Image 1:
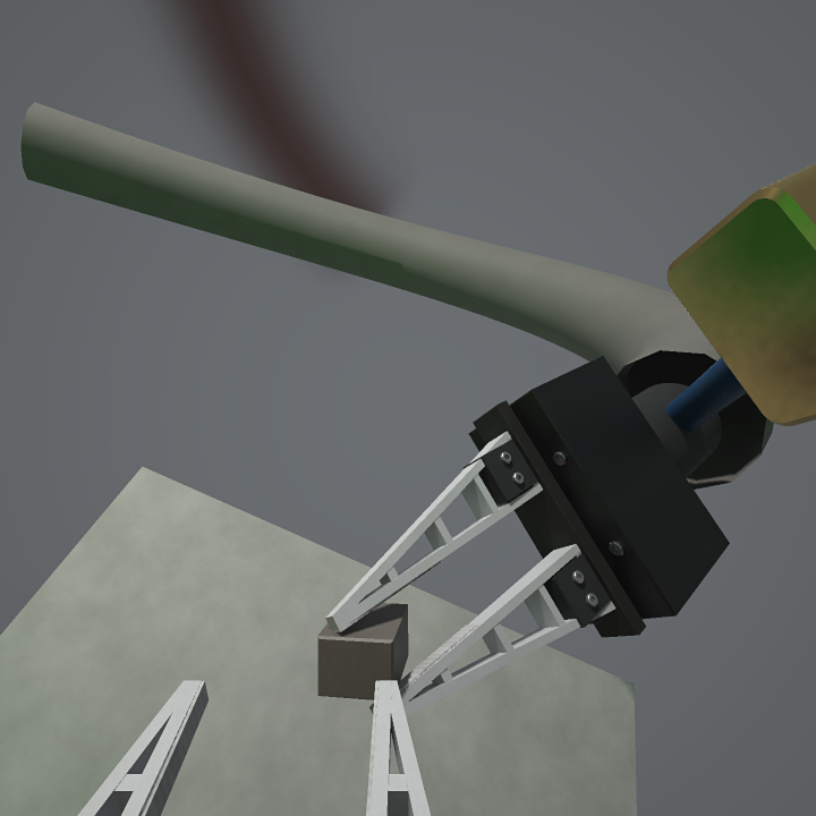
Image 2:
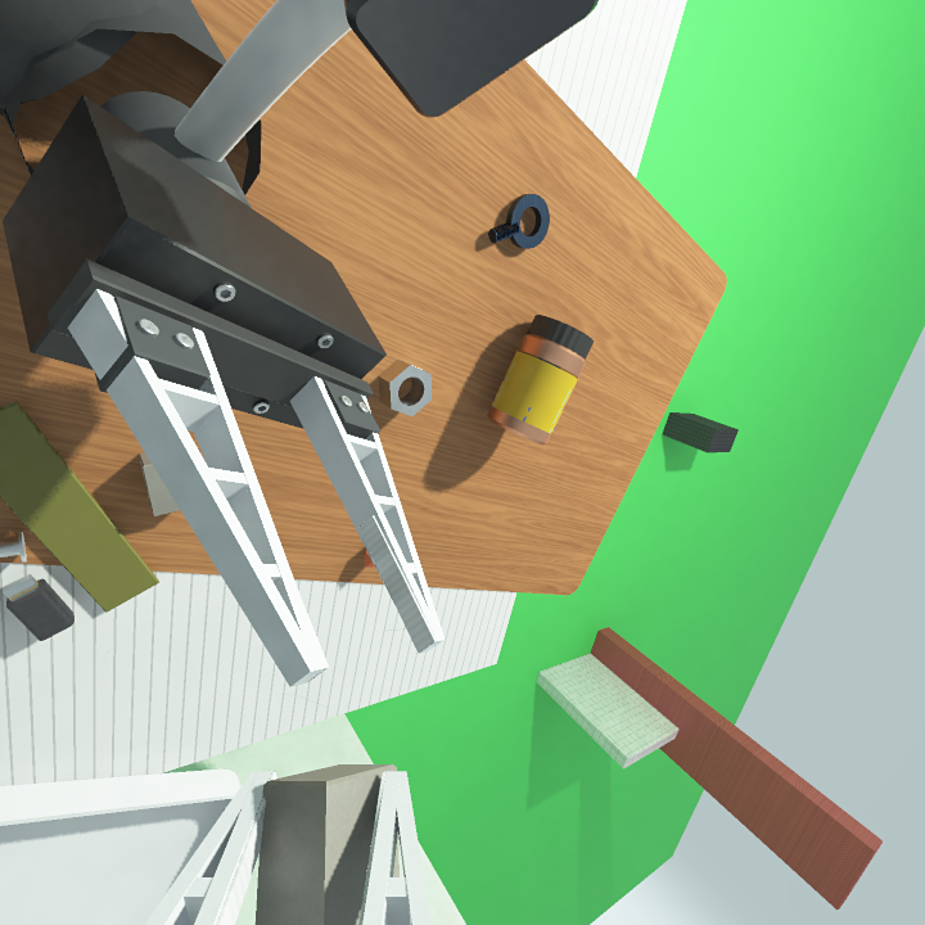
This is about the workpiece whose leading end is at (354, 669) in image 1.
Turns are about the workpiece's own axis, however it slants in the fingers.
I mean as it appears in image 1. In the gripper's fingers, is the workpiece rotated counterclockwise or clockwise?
clockwise
